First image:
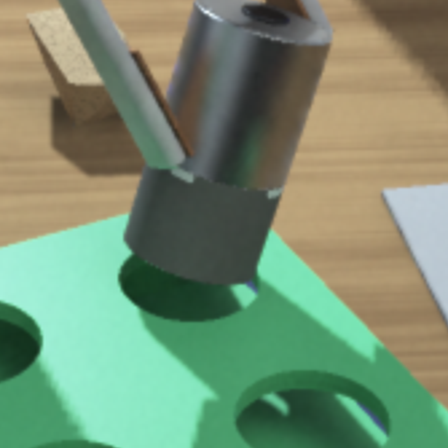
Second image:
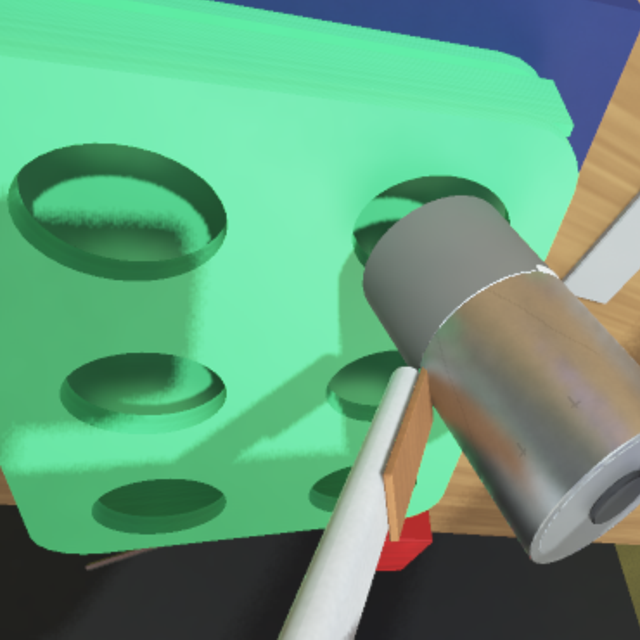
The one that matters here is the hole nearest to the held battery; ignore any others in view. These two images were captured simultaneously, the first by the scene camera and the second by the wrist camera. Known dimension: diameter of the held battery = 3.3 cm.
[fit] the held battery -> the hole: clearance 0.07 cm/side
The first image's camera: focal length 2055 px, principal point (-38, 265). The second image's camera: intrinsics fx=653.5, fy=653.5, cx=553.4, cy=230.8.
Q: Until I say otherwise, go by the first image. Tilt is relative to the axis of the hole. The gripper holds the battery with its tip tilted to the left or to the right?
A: The tip is tilted to the left.

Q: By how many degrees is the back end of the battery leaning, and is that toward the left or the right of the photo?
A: 14°, toward the right.

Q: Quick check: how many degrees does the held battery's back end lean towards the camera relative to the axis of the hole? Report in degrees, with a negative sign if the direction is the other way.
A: -15

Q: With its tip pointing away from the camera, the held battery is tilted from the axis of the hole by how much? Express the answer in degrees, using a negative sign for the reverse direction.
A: -15

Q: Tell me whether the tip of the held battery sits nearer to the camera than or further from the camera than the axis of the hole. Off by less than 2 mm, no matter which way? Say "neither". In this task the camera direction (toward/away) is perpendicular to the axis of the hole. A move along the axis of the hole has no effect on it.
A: neither

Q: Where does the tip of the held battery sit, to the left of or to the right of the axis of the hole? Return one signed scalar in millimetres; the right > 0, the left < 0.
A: -0.3

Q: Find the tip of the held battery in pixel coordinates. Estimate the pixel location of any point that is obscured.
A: (188, 255)

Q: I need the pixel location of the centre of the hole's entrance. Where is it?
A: (189, 279)

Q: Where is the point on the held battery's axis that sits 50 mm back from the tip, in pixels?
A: (250, 62)

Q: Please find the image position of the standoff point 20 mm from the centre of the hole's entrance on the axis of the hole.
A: (191, 211)

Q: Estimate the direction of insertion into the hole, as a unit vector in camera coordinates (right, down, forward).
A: [0.03, 0.81, 0.58]

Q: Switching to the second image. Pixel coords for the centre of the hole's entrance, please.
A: (433, 236)

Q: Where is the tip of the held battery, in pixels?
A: (436, 258)

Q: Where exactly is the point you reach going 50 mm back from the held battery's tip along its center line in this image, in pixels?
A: (575, 440)

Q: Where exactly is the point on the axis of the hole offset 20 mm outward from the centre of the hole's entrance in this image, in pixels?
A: (445, 305)

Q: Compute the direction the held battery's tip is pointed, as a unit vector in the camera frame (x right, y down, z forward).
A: [-0.57, -0.59, 0.57]

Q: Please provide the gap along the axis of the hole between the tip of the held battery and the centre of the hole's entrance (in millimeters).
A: 7.0 mm

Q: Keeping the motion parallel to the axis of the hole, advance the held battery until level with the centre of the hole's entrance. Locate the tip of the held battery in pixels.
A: (432, 236)

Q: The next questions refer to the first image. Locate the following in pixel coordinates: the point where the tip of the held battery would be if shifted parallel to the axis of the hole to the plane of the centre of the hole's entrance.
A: (187, 279)
